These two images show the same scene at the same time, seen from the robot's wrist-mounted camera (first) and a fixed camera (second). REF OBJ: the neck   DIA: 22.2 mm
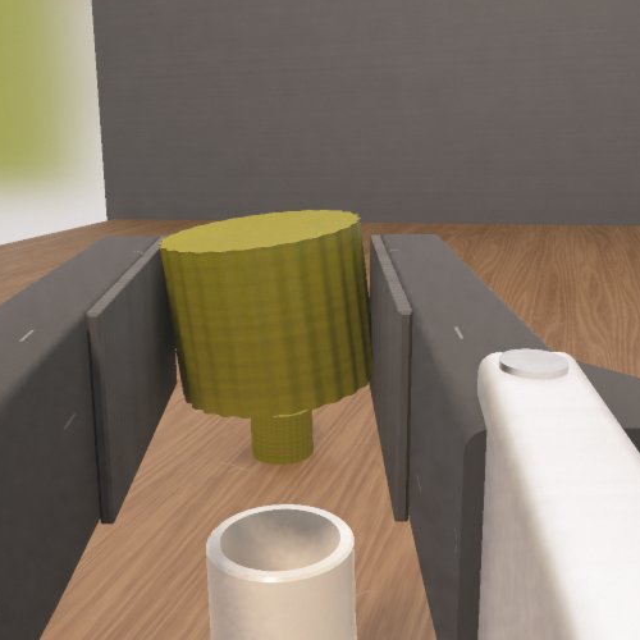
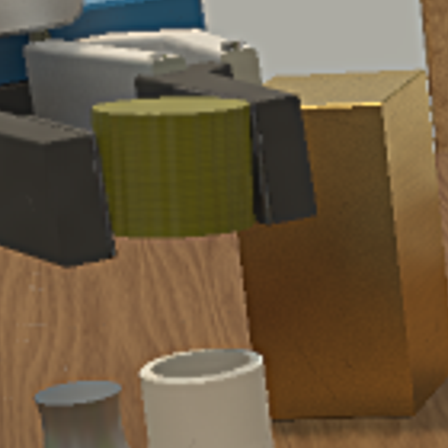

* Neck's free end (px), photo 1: (280, 537)
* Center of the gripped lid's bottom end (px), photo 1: (280, 377)
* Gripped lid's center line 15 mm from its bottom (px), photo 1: (266, 276)
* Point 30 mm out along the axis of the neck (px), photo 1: (273, 344)
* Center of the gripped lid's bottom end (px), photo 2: (176, 227)
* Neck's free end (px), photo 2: (201, 364)
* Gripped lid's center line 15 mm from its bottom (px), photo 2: (172, 143)
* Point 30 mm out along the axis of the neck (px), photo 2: (180, 202)
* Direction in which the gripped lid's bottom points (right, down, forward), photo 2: [0.01, 0.98, 0.21]
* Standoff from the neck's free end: 25 mm
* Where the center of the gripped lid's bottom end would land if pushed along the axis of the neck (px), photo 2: (193, 363)
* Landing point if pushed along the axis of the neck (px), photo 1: (286, 542)
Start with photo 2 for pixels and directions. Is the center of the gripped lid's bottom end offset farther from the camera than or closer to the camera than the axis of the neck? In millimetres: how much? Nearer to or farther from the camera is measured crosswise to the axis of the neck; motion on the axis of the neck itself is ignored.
1 mm farther
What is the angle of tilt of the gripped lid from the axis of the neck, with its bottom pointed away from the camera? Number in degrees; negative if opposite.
-4
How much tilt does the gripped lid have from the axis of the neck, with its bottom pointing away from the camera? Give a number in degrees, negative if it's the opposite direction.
-4
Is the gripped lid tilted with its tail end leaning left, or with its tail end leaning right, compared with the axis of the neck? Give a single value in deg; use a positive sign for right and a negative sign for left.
4
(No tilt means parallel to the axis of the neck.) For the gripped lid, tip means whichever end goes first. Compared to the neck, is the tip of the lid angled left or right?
Left.
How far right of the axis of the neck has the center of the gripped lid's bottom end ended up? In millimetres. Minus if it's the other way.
-1
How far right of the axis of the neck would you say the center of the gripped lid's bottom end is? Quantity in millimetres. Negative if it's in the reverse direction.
-1
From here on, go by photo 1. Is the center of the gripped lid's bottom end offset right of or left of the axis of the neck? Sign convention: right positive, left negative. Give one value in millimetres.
1
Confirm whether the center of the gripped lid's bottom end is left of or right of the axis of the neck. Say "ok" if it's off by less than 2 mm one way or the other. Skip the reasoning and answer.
ok
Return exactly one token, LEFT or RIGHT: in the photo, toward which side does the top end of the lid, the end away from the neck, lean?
LEFT
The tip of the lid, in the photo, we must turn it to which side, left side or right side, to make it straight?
left
